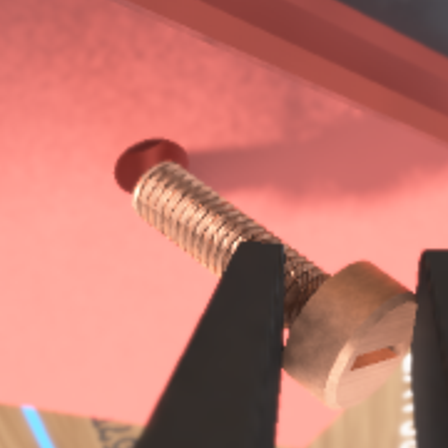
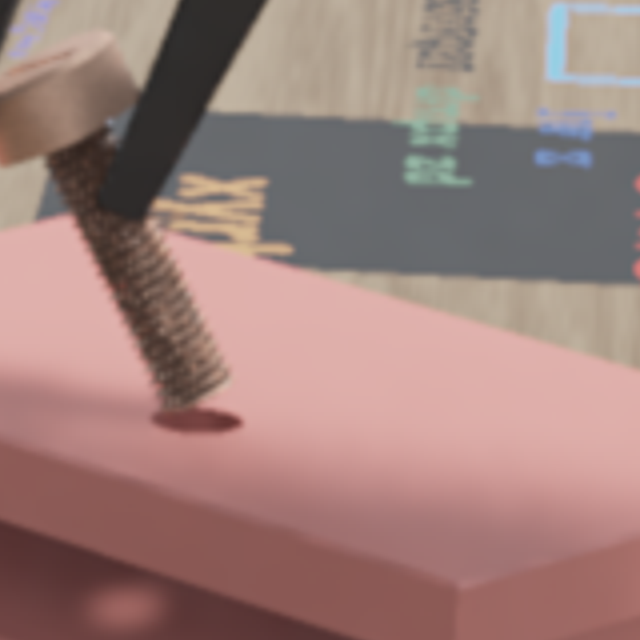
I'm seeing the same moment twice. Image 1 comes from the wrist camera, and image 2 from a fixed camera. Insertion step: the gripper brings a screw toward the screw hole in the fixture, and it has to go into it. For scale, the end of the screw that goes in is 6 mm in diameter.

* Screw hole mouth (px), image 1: [151, 168]
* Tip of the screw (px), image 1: [155, 188]
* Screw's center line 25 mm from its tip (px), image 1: [364, 345]
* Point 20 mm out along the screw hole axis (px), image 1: [209, 336]
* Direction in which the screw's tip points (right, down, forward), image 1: [-0.72, -0.56, 0.40]
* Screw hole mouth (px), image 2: [196, 420]
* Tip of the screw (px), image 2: [200, 396]
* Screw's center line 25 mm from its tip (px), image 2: [47, 83]
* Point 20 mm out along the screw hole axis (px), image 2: [208, 147]
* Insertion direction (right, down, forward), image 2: [-0.03, 0.91, 0.41]
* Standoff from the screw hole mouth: 0.0014 m
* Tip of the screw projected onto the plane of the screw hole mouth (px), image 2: [199, 416]
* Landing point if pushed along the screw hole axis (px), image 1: [152, 177]

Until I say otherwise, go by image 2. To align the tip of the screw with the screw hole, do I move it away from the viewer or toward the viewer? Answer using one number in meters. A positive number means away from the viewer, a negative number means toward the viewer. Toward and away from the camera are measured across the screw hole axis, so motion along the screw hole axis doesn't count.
-0.0011

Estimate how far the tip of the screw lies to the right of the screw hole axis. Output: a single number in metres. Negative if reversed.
+0.0002

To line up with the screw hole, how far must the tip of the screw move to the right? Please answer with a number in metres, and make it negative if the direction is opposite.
-0.0002

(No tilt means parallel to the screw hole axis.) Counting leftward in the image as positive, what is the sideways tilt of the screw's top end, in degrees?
28°

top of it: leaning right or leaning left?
left

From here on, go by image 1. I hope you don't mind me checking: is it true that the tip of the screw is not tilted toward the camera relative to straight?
No

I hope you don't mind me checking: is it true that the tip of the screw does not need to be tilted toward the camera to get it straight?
Yes
